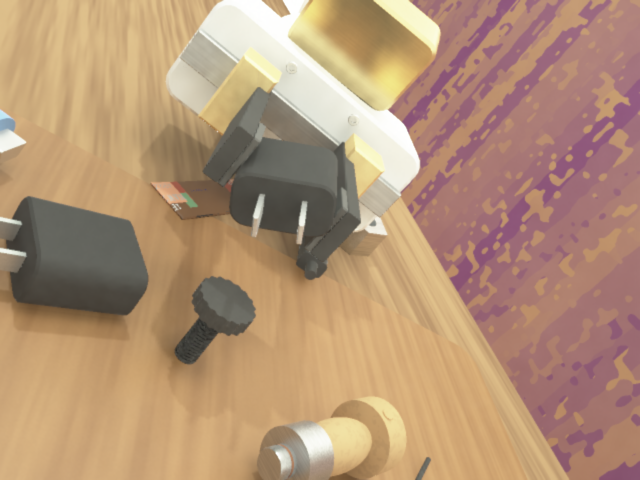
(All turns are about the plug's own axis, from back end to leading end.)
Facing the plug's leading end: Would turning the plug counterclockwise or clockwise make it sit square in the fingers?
Clockwise

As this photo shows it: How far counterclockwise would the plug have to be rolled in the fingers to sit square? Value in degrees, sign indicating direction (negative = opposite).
-30

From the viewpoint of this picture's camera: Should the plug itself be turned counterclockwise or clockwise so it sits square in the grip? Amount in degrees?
Clockwise, 30°
